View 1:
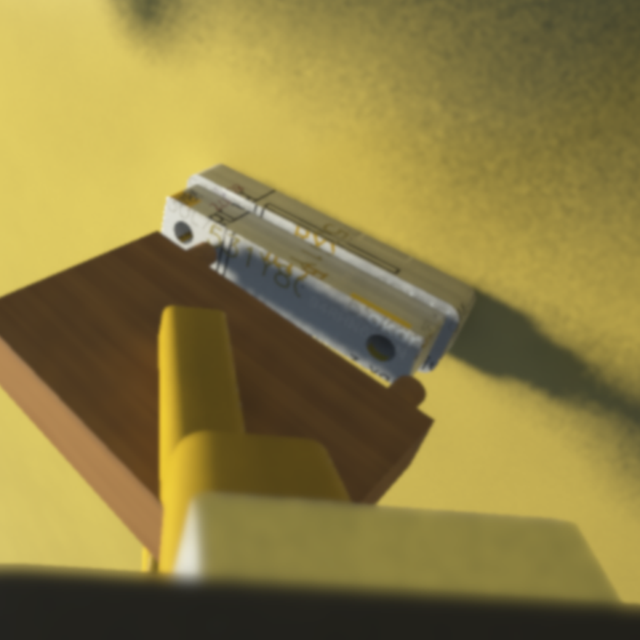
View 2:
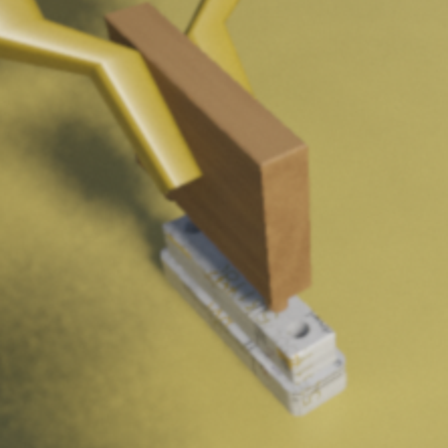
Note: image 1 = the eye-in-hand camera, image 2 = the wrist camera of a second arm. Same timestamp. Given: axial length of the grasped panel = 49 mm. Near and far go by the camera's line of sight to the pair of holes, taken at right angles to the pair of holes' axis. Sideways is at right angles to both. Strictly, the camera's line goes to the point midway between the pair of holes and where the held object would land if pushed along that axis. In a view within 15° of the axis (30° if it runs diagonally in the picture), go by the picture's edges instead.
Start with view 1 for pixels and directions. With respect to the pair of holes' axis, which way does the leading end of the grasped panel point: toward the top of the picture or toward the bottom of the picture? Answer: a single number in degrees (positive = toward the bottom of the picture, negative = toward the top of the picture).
4
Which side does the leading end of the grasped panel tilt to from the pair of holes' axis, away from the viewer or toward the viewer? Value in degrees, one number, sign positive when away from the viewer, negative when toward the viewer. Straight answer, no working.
-2
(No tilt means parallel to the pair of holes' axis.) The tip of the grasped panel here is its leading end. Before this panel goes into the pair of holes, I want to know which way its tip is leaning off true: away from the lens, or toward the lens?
Toward the lens
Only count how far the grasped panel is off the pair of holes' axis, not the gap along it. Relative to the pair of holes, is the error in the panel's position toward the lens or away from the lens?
Toward the lens
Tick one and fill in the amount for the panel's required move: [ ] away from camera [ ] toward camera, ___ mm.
Away from camera, 4 mm
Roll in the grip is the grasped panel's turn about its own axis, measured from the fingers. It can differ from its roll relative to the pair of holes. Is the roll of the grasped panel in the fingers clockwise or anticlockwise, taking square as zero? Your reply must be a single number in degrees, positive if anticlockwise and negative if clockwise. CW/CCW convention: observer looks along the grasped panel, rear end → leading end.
0
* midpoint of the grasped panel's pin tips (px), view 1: (299, 312)
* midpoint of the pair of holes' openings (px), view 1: (272, 285)
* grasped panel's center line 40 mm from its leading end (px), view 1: (135, 421)
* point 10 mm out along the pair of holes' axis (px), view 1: (242, 307)
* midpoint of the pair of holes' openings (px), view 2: (243, 275)
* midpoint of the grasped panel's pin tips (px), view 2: (223, 248)
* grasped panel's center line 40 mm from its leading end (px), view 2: (205, 113)
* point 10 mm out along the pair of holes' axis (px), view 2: (238, 244)
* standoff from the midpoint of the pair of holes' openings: 3 mm
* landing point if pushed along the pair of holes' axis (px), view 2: (225, 257)
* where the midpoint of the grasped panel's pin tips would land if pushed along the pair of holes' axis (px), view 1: (308, 305)
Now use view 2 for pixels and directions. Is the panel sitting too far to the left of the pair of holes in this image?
Yes
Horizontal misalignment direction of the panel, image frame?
left
